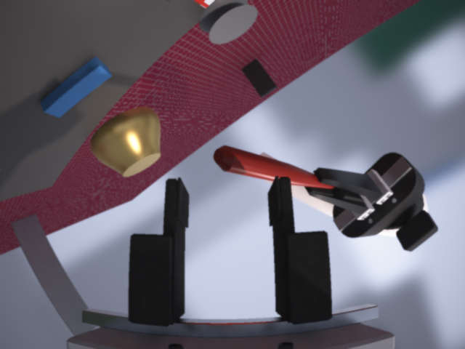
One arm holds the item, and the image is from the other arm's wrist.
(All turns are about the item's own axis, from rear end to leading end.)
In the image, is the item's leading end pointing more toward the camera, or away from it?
Toward
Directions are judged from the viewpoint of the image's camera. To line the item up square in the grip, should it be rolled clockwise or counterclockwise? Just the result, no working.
Clockwise
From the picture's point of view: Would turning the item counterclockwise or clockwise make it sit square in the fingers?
Clockwise
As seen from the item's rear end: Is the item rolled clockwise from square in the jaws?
Yes
